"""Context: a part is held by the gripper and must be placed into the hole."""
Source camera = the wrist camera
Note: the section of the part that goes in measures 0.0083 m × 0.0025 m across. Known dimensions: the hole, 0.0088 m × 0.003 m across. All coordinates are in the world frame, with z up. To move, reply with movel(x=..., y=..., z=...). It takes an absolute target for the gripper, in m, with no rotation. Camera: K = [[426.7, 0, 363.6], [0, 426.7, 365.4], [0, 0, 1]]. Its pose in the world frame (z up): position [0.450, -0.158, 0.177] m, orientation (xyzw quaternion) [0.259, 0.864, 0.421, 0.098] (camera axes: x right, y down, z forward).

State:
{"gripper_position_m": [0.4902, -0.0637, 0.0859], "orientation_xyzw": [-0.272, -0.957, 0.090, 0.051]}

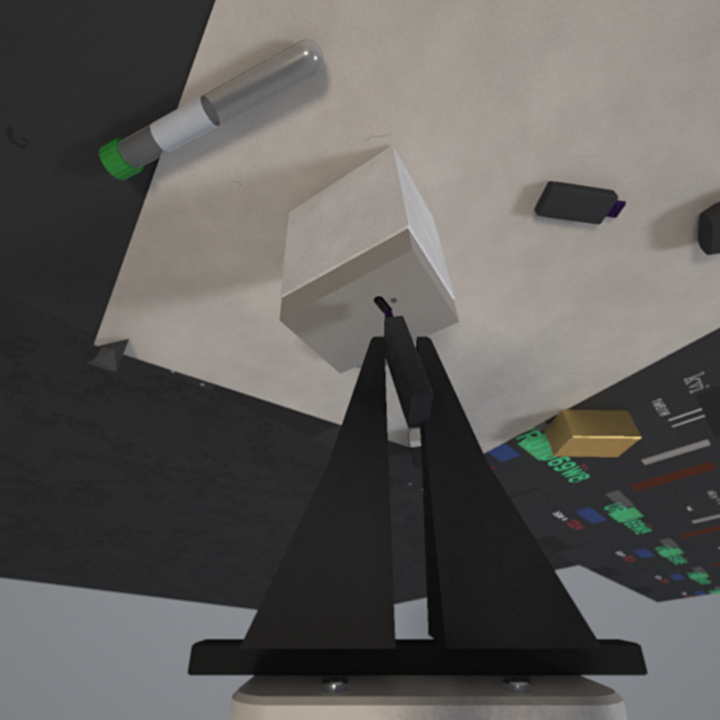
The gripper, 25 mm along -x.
movel(x=0.4652, y=-0.0637, z=0.0859)

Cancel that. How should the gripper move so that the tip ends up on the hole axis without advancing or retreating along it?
movel(x=0.4913, y=-0.0638, z=0.0859)
